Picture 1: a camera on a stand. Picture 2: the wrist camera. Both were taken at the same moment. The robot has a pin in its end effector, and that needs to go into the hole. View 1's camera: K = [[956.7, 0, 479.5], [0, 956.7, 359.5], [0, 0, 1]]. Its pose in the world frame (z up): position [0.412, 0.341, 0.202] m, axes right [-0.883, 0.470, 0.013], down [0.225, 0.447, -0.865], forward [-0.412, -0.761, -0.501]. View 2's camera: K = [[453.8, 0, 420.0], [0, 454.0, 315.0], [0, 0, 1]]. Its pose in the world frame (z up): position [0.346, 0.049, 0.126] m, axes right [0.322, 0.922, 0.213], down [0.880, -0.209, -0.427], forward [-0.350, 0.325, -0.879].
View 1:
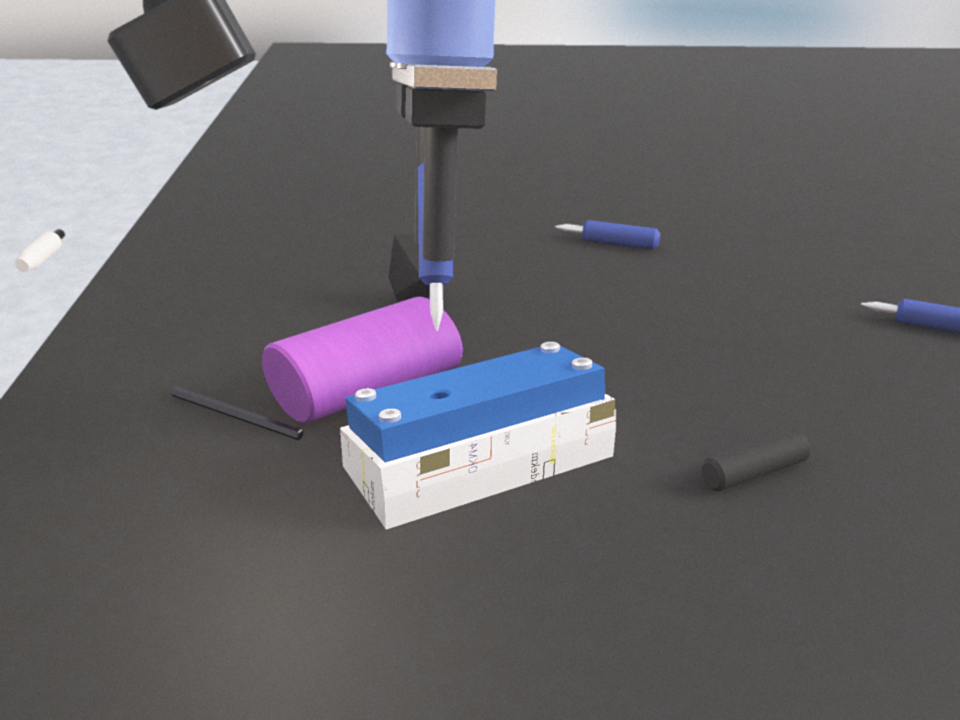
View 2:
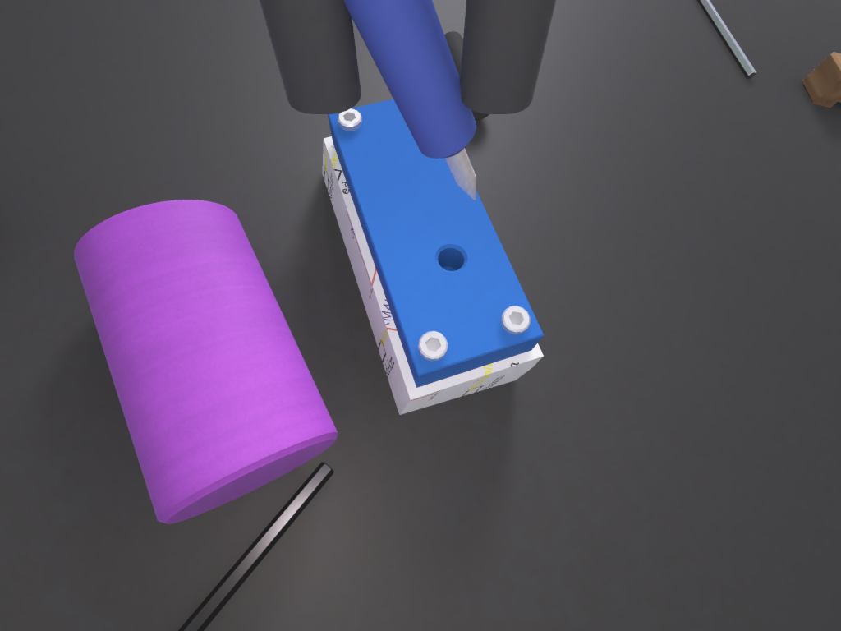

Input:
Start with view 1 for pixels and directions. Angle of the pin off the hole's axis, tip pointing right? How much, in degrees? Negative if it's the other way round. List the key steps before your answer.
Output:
Tip at (436, 331)
20 mm back along its center line: (436, 269)
If it were straight, that would be at (431, 271)
The difference has a component of 5.1 px right
At about 3.13 px/mm, that's 5.1 / 3.13 = 1.6 mm
Its rear end leans asin(1.6 / 20) = 5° that way, so its tip points left
So: -5

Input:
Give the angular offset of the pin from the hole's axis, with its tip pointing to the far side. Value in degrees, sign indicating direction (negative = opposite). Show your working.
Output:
If it were straight, the pin would be seen about 71° from end-on
It's seen about 97° from end-on
Its rear end leans 97 - 71 = 26° to the far side, so its tip points to the near side
So: -26

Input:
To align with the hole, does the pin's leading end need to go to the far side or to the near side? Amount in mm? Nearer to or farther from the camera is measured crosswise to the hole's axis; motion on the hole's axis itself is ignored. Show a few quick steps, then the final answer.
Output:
View 1: tip at (436, 331), hole at (438, 394)
View 2: tip at (474, 199), hole at (451, 257)
Let g be the gap along the axis, d the offset away from view 1's camera, and s the offset to the right in view 1
s ≈ 1.3 mm
In view 1 it looks 20.3 mm out along the axis: 0.92 g + 0.38 d = 20.3
In view 2 it looks 2.3 mm across the axis (right is positive): -0.99 d - 0.12 s = 2.3
Solving: g = 23.1 mm, d = -2.5 mm
So: 2.5 mm to the far side
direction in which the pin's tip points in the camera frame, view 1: [0.02, 1.00, -0.09]
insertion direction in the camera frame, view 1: [0.07, 0.93, 0.35]
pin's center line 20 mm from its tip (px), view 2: (441, 123)
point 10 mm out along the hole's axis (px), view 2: (455, 236)
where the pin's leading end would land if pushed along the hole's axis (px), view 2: (461, 254)
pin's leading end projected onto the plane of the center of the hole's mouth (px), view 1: (443, 396)

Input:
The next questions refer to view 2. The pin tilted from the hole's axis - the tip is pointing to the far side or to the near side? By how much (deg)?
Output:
1° to the near side
